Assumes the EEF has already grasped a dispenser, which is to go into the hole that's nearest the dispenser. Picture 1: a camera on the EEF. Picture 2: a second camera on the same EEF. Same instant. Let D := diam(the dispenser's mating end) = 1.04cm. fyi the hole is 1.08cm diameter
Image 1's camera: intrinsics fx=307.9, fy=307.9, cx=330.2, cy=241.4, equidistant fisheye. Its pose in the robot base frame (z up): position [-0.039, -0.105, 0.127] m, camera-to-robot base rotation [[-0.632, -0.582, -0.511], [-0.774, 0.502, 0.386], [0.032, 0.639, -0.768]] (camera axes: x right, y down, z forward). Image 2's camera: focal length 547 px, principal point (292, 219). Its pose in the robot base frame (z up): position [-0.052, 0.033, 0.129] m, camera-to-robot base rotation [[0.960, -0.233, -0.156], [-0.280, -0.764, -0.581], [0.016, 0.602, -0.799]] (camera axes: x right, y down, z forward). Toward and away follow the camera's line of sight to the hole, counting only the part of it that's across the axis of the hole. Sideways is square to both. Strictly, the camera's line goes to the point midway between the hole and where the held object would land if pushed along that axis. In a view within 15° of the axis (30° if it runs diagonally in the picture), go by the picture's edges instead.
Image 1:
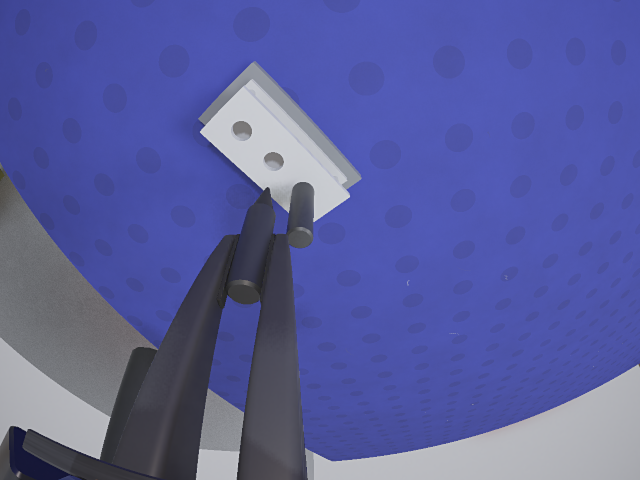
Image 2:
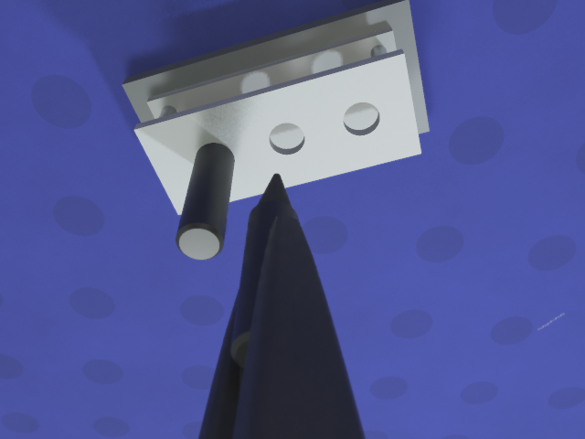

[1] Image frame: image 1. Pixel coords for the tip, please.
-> (267, 189)

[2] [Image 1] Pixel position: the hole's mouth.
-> (273, 161)

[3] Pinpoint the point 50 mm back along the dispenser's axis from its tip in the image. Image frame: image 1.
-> (248, 269)

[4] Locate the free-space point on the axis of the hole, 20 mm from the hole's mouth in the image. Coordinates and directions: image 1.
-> (267, 180)

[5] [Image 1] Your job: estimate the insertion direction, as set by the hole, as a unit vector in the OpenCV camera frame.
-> [-0.03, -0.64, 0.77]

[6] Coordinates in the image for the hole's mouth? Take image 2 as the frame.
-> (286, 139)

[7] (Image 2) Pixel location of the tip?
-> (276, 176)

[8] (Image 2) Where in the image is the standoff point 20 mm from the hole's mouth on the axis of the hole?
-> (287, 174)

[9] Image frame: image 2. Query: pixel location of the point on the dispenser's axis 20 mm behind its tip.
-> (273, 221)

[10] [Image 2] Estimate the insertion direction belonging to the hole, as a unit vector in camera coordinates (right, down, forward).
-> [-0.02, -0.60, 0.80]

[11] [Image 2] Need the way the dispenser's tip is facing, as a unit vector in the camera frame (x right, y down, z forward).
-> [0.01, -0.59, 0.81]

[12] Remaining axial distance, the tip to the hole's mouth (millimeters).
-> 22.8 mm

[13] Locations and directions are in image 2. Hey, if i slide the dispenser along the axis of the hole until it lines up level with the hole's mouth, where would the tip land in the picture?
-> (277, 135)

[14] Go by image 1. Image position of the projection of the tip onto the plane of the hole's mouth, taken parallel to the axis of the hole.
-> (273, 167)

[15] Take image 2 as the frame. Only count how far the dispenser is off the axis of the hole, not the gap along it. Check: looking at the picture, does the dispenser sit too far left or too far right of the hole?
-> Too far left

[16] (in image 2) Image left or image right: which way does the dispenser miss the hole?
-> Image left

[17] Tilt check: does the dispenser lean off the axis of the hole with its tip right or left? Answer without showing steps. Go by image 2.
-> right

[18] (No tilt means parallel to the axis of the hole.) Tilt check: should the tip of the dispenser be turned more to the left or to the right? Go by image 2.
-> left

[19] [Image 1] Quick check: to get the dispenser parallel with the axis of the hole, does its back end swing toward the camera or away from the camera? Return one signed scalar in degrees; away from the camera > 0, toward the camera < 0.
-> -2
